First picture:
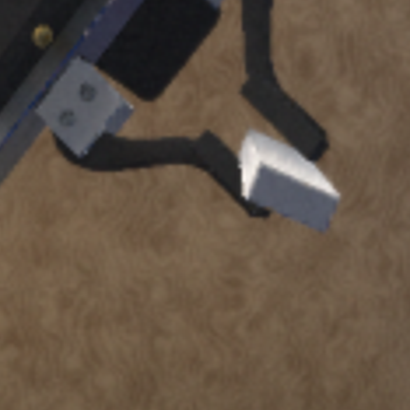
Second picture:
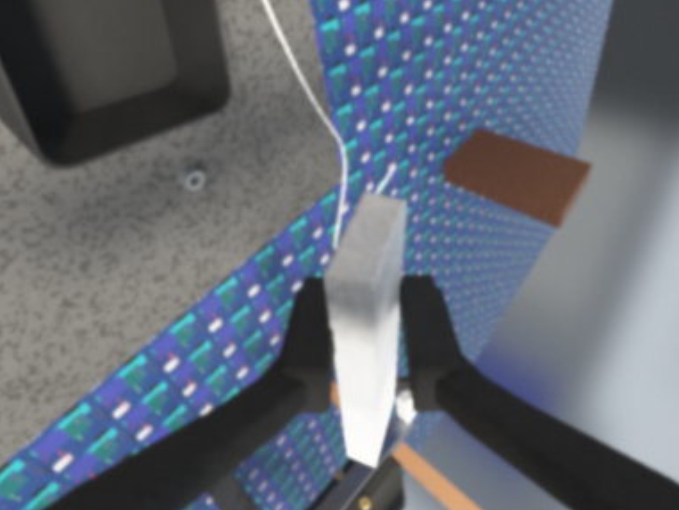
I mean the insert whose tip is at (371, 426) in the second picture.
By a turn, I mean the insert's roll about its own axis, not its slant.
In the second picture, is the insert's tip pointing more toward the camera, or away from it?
Away
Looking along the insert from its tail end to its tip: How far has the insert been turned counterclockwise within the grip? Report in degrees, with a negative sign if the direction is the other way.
-20
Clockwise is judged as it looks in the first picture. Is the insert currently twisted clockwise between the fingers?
No
